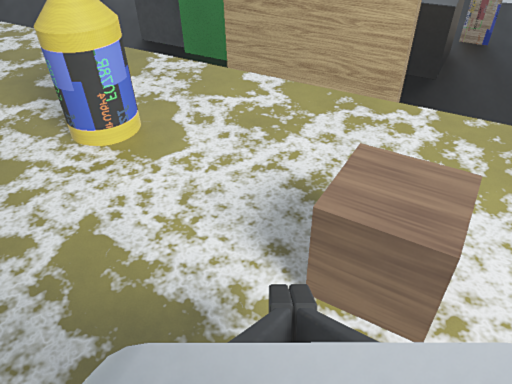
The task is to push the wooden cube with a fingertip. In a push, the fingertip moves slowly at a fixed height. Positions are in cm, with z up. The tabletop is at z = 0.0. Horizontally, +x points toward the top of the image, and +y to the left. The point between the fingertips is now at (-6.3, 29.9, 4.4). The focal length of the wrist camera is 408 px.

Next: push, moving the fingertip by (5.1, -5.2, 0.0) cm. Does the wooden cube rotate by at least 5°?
No

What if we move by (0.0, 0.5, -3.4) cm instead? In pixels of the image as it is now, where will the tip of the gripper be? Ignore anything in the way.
(274, 362)

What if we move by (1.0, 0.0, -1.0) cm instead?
(286, 311)

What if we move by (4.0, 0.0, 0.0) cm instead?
(283, 244)

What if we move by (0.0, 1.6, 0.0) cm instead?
(248, 318)

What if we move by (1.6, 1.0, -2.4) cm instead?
(263, 317)

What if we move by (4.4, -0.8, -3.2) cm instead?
(296, 281)

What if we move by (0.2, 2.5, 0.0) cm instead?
(227, 313)
